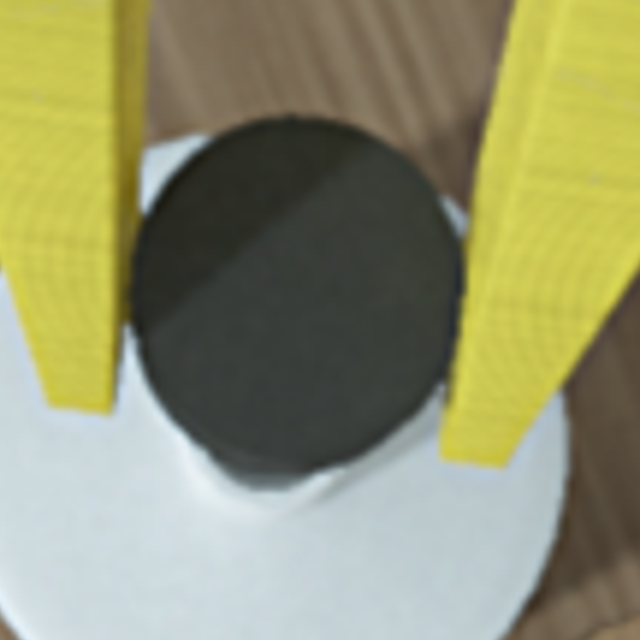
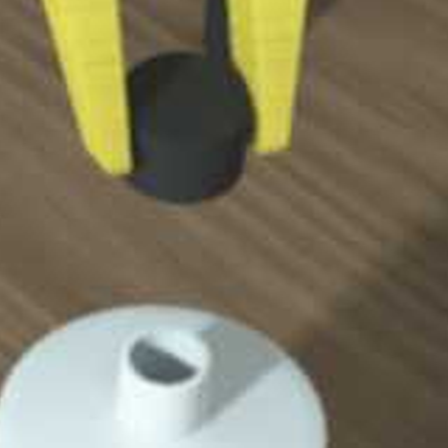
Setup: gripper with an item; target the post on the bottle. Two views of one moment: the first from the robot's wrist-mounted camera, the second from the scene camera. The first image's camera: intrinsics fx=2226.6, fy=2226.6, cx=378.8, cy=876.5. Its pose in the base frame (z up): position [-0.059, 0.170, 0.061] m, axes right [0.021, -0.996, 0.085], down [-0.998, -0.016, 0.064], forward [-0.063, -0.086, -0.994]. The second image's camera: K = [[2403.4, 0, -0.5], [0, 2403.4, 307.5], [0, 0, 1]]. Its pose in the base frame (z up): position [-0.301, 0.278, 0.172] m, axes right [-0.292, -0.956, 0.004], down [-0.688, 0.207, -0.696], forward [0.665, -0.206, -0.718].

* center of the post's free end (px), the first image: (268, 419)
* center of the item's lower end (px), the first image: (286, 320)
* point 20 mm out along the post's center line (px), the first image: (277, 384)
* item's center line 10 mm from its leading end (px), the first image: (296, 299)
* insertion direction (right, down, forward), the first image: [-0.09, -0.06, 0.99]
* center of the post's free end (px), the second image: (166, 357)
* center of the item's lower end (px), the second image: (178, 159)
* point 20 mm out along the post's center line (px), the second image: (172, 278)
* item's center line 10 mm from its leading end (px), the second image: (184, 114)
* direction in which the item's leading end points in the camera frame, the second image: [-0.04, 0.67, 0.74]
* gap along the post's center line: 47.8 mm
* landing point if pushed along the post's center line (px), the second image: (163, 357)
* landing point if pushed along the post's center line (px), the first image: (263, 418)

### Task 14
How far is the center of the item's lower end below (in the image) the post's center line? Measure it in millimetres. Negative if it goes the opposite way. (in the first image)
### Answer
-0.1

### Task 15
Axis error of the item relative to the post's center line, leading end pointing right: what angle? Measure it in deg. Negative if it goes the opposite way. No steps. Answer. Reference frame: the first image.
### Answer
-1

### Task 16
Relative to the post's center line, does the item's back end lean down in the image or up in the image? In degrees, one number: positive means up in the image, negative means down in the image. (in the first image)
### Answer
-3
